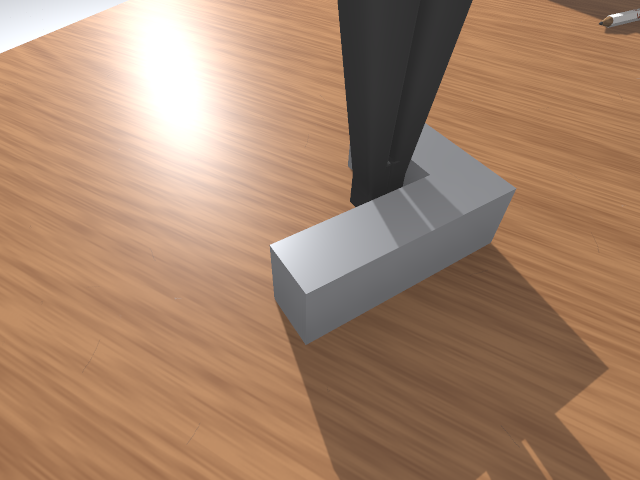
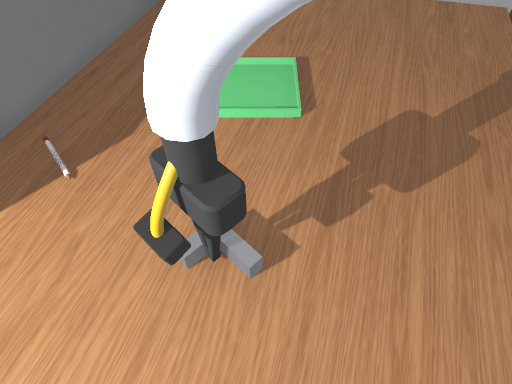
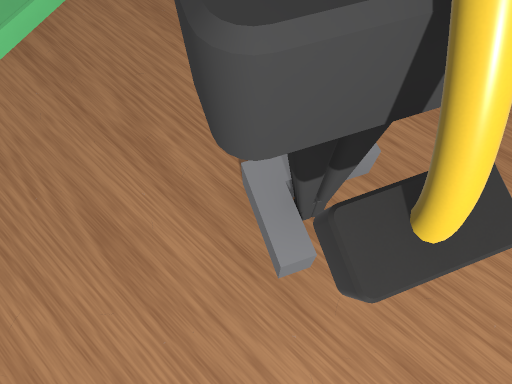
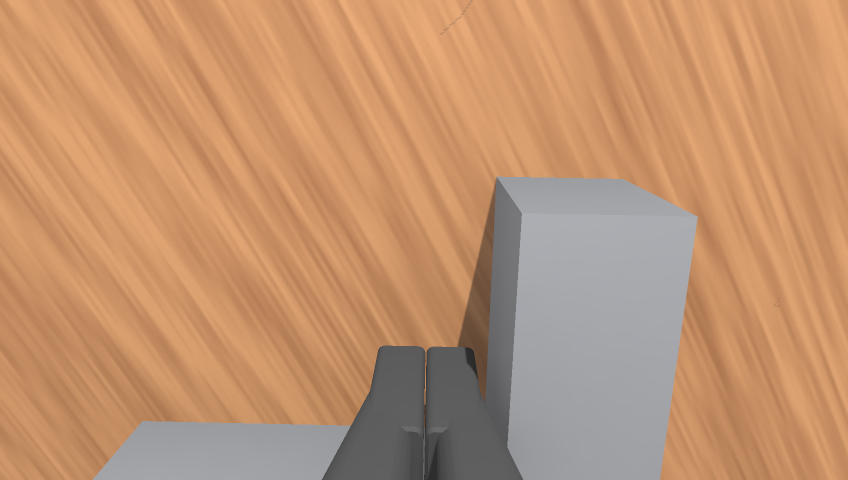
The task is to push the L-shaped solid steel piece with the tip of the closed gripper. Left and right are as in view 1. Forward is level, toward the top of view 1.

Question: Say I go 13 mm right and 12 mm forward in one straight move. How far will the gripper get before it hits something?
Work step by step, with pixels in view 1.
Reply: Path of the gripper's tip: (374, 203) to (399, 186)
Height above the table: 9 mm to 9 mm
After 3 mm, a finger hits the L-shaped solid steel piece at (411, 158).
Answer: About 3 mm
